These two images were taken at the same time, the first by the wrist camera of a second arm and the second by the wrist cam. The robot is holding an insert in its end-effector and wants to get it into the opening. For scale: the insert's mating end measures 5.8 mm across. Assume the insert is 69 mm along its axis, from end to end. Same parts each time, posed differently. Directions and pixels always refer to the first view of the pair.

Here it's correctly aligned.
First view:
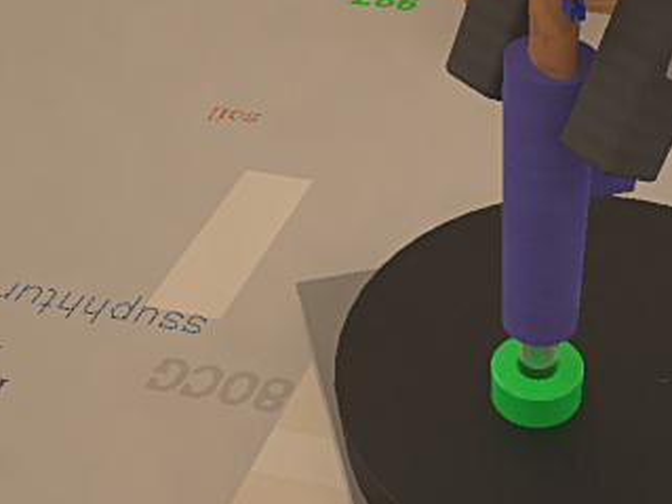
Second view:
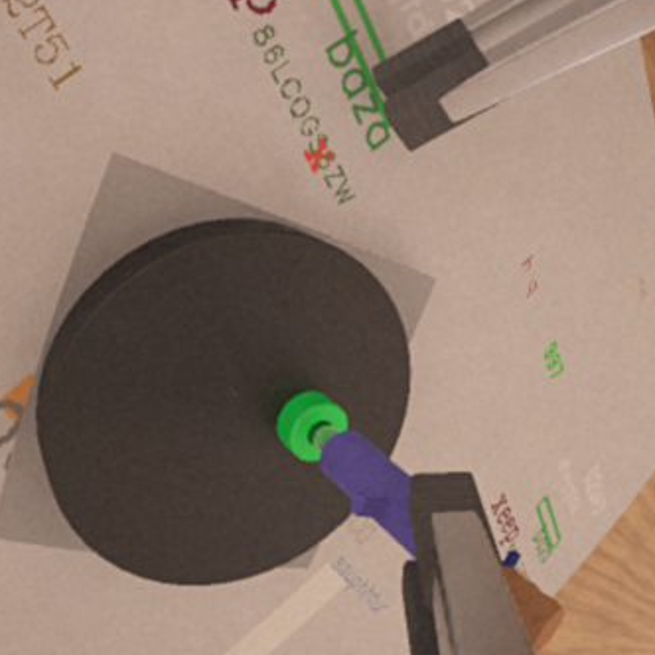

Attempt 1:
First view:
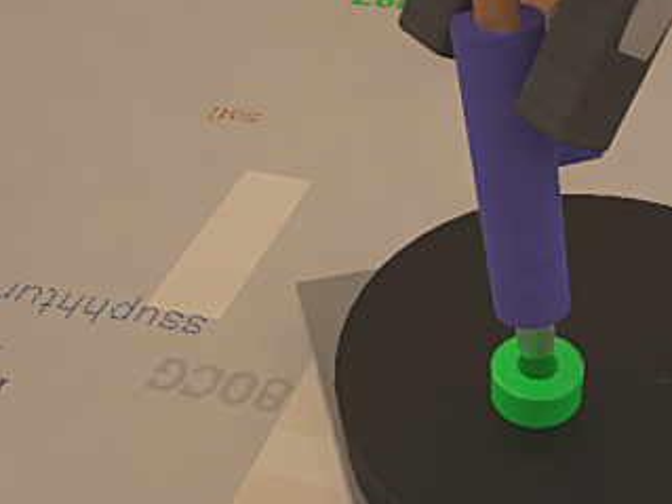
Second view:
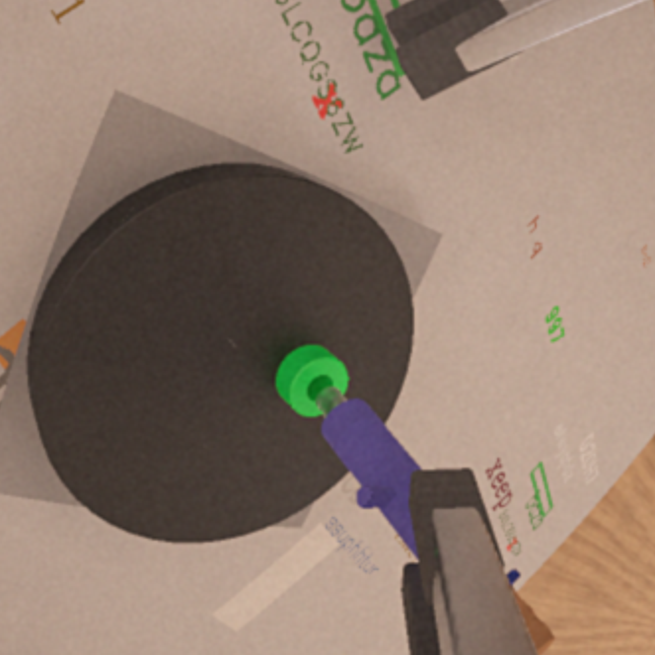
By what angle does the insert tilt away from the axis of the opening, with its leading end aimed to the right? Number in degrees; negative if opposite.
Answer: +8
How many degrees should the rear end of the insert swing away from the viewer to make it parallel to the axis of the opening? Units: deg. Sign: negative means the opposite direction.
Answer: -7
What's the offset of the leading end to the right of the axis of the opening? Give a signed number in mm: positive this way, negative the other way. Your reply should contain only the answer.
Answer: 0
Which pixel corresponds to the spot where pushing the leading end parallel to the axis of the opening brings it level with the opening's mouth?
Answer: (537, 362)
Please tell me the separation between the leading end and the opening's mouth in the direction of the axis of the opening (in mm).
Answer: 3

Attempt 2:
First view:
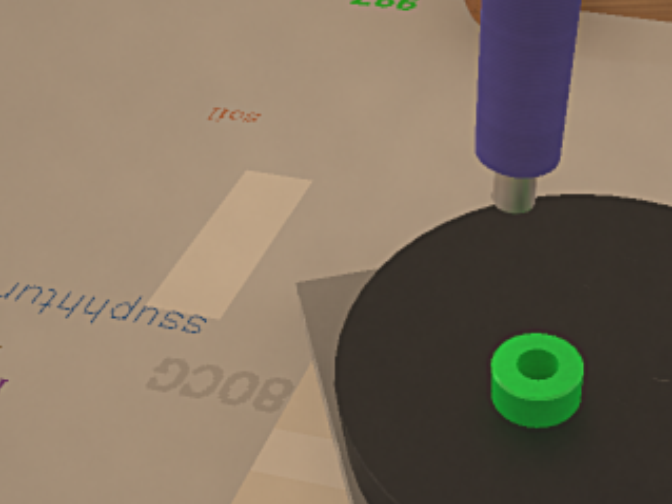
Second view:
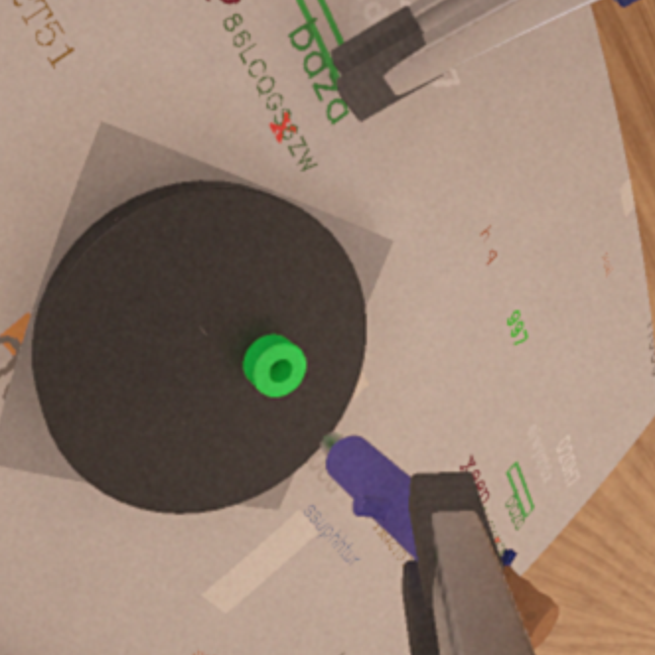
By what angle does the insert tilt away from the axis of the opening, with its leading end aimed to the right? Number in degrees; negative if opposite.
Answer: -3
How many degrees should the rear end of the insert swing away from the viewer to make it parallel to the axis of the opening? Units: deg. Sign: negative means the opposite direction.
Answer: +1
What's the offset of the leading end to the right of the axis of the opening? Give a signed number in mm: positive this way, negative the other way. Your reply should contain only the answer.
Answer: -4
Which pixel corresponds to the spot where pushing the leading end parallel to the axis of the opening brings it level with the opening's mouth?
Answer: (511, 340)
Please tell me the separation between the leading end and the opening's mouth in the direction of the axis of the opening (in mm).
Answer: 27

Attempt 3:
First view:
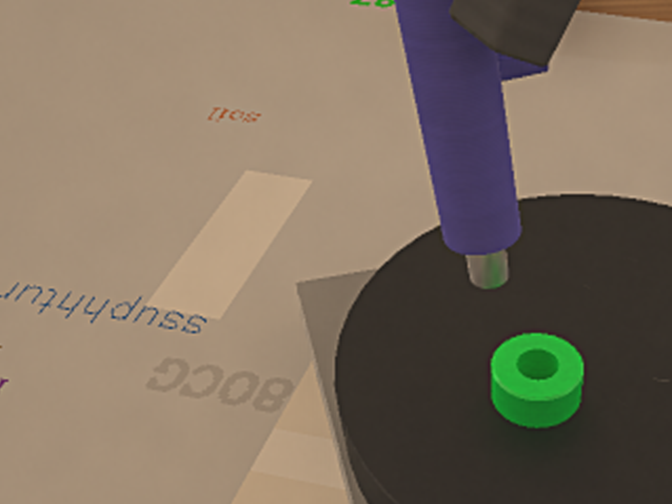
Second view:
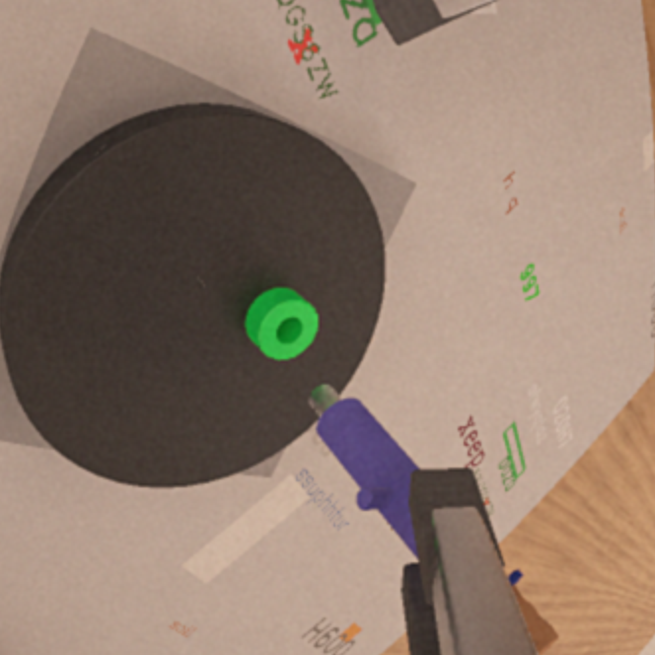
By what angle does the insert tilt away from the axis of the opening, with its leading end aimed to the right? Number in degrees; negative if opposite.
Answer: +8
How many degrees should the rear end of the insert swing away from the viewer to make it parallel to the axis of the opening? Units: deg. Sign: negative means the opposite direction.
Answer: -6
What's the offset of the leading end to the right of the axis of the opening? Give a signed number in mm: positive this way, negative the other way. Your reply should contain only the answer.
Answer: -8
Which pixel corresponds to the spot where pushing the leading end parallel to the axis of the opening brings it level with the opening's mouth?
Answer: (490, 335)
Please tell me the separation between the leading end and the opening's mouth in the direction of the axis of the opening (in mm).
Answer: 12

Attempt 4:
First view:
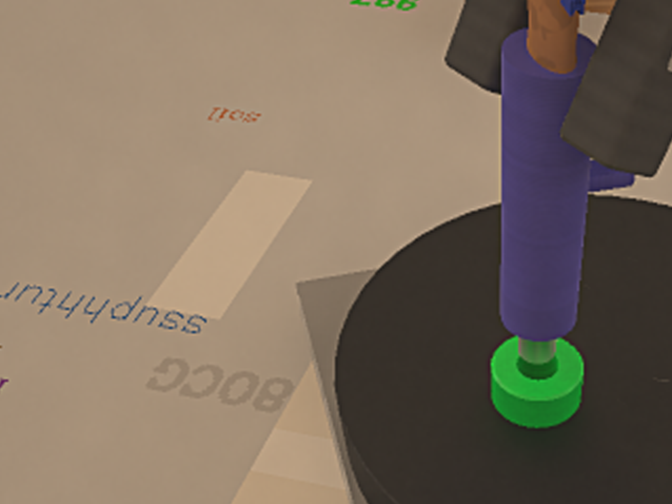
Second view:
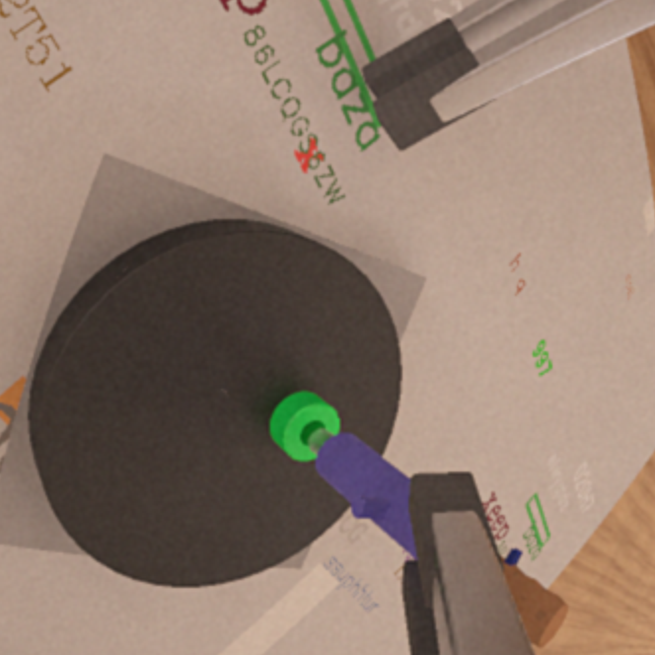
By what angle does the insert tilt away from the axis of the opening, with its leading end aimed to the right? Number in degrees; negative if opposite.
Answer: 0
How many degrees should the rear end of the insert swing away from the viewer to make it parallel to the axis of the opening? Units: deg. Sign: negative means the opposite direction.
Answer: +1
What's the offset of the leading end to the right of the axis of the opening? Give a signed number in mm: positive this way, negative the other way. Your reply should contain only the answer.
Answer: 0
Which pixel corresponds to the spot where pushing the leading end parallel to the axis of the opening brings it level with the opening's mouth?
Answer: (536, 363)
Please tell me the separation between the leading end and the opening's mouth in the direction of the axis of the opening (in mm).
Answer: 3
